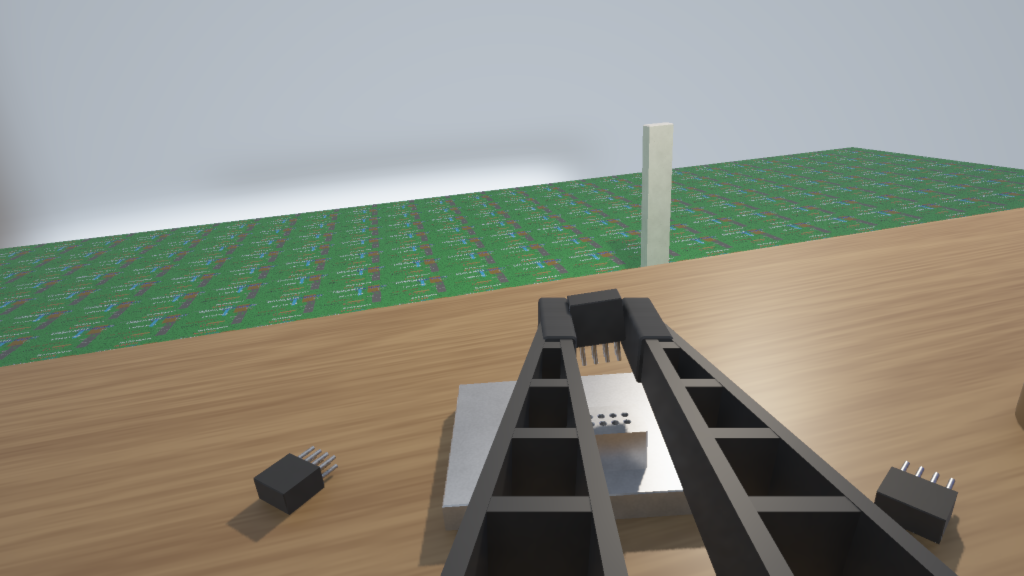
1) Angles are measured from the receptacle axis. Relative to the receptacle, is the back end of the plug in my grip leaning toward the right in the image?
No
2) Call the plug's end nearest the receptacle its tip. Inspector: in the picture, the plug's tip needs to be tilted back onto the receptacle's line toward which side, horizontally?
Left
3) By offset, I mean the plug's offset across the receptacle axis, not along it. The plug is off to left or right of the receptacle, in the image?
Left
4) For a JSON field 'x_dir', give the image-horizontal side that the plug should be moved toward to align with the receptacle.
right
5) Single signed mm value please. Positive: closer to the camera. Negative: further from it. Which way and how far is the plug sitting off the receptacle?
-11.4
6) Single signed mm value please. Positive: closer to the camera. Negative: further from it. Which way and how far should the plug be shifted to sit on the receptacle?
11.4
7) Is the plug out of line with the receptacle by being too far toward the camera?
No
